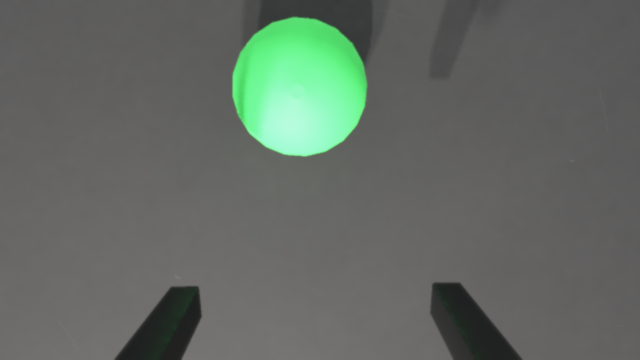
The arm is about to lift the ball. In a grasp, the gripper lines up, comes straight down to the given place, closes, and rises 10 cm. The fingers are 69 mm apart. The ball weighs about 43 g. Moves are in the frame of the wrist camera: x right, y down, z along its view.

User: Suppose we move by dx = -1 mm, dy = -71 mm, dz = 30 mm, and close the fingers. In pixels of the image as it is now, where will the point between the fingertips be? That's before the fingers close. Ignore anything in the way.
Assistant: [313, 86]

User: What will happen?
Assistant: It's held firmly, and lifts cleanly.
